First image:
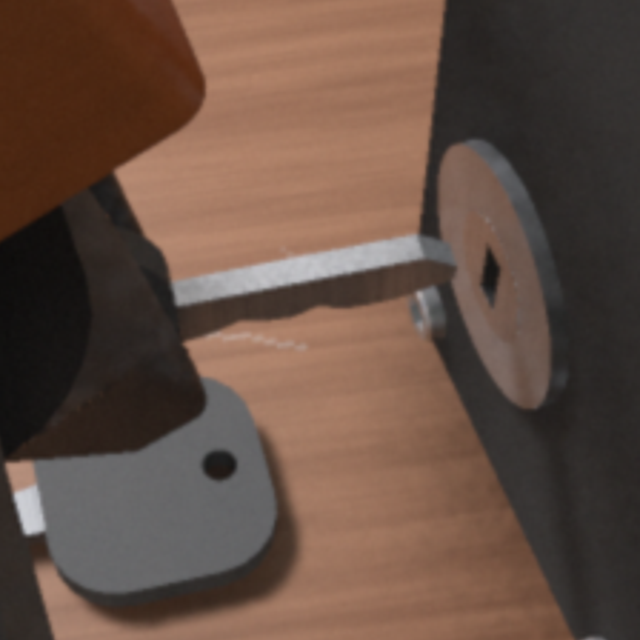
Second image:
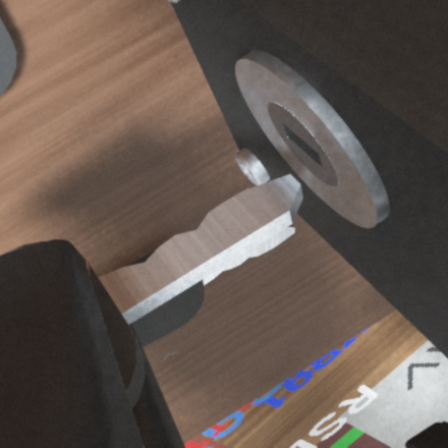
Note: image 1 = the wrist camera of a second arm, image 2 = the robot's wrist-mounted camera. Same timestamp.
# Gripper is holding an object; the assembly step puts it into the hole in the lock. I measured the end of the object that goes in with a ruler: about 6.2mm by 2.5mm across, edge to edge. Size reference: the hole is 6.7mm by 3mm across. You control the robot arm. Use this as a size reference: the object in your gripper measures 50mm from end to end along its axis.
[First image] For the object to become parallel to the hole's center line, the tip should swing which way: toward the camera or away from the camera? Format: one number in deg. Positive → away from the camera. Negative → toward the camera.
+5

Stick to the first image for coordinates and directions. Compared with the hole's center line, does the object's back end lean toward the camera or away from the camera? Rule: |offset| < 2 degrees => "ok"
Away

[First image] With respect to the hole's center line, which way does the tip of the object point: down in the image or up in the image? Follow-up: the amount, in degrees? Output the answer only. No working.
Down, 5 degrees

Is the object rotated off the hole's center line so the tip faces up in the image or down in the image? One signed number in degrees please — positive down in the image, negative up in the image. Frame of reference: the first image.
+5

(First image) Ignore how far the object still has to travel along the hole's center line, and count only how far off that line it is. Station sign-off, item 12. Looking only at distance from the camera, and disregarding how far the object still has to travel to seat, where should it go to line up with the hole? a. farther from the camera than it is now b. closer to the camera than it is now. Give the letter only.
a

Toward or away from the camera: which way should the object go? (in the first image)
Away from the camera

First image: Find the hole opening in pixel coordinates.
[490, 277]

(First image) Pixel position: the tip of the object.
[452, 260]

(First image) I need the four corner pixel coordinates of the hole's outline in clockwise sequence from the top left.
[488, 242], [501, 268], [493, 311], [480, 285]

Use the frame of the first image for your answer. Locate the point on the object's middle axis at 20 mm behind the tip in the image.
[227, 304]

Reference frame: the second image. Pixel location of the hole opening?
[302, 144]

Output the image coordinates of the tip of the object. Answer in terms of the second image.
[296, 185]

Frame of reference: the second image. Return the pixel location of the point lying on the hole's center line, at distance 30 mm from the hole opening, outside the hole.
[95, 299]

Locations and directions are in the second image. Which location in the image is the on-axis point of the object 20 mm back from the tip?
[145, 278]

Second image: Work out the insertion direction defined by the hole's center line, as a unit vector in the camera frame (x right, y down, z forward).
[0.80, -0.60, -0.05]

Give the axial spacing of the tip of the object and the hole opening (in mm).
4.0 mm

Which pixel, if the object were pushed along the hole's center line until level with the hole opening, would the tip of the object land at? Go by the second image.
[325, 164]

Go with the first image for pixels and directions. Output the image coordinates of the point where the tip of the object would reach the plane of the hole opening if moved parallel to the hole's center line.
[495, 248]

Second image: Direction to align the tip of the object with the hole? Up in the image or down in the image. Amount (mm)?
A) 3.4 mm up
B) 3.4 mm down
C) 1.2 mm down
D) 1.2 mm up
A

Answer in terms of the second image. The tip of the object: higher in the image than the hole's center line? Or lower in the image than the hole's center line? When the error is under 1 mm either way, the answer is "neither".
Lower
